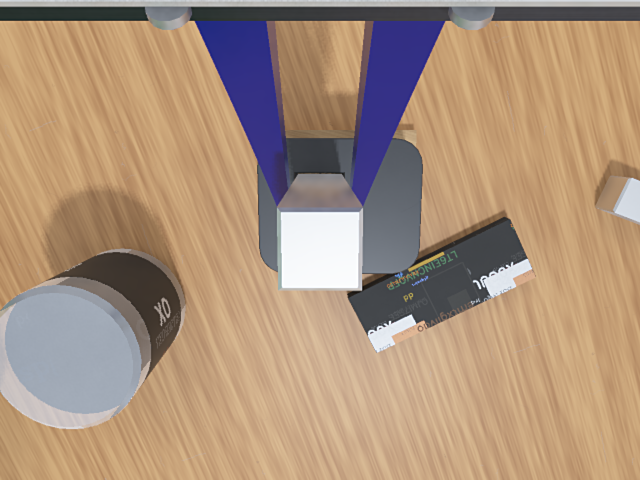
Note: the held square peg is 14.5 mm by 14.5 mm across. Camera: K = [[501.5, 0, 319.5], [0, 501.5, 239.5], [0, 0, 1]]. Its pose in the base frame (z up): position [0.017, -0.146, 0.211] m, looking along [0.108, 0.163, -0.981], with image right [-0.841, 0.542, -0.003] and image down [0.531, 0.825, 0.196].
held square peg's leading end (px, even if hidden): (320,195)
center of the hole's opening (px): (319,197)
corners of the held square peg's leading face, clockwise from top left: (300,175), (339,175), (338,213), (301,213)
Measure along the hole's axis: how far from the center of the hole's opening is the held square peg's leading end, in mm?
Hard to tell from nearly end-on: roughly 0 to 9 mm. A look from the side would help.
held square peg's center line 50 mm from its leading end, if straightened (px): (319,217)
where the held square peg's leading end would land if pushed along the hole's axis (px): (320,194)
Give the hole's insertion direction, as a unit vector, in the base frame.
[0.00, 0.00, -1.00]
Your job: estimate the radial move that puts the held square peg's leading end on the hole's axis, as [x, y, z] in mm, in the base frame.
[0.6, 0.7, 0.0]
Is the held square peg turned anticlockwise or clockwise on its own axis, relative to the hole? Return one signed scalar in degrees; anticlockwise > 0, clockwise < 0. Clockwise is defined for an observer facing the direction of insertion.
0
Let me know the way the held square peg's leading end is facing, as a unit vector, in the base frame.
[0.00, 0.00, -1.00]
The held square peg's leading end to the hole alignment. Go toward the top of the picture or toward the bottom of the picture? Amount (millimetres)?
down, 1.0 mm
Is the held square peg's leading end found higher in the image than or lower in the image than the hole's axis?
higher
